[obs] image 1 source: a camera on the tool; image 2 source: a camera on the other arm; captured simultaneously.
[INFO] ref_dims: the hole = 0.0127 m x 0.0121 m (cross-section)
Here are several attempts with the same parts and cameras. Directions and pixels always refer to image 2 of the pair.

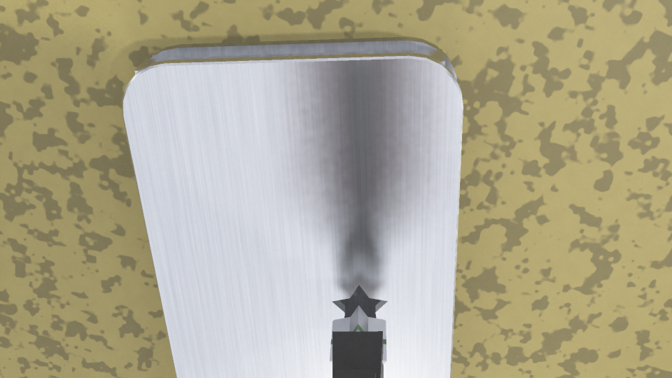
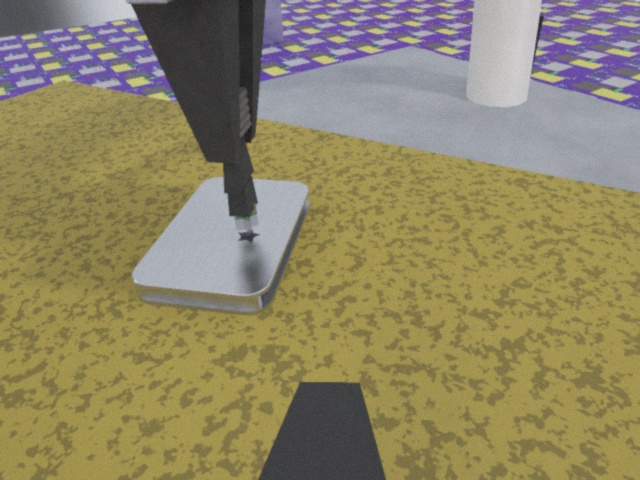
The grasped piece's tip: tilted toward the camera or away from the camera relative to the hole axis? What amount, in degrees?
0°
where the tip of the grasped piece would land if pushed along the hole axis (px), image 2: [248, 235]
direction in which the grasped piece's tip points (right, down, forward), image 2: [0.04, 0.81, 0.59]

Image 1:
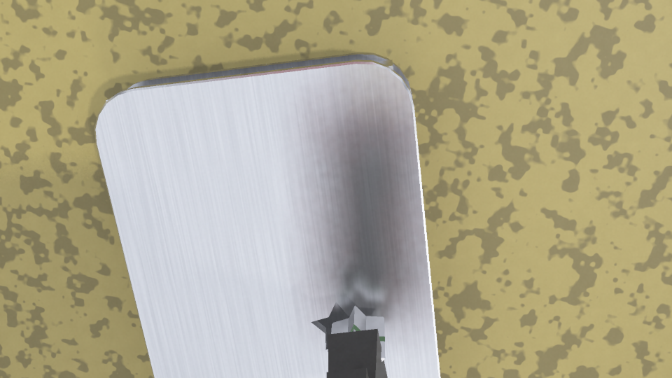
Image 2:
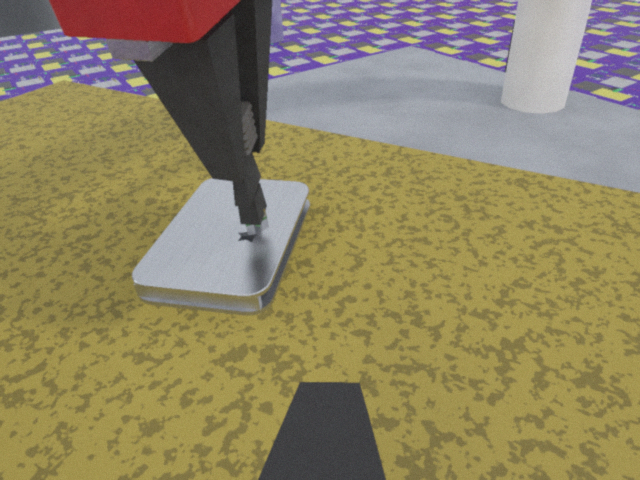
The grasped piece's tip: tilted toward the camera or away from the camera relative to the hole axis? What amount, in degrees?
9° away
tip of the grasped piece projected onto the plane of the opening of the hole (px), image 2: [258, 234]
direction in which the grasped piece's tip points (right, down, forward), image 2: [0.07, 0.70, 0.71]

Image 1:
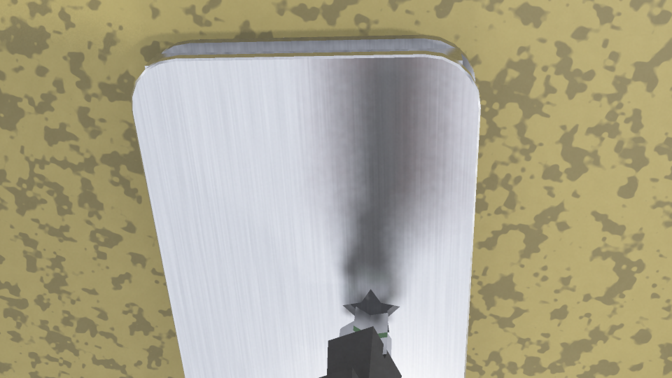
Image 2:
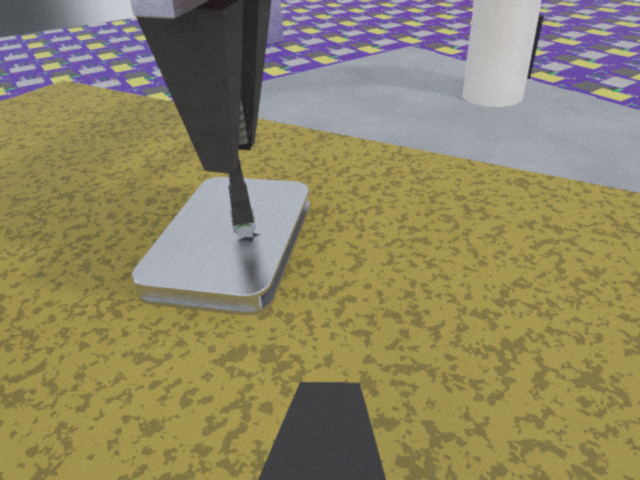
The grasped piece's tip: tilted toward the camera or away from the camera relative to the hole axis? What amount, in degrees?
0°
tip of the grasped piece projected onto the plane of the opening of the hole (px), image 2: [245, 237]
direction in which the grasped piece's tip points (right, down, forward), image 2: [0.04, 0.81, 0.59]
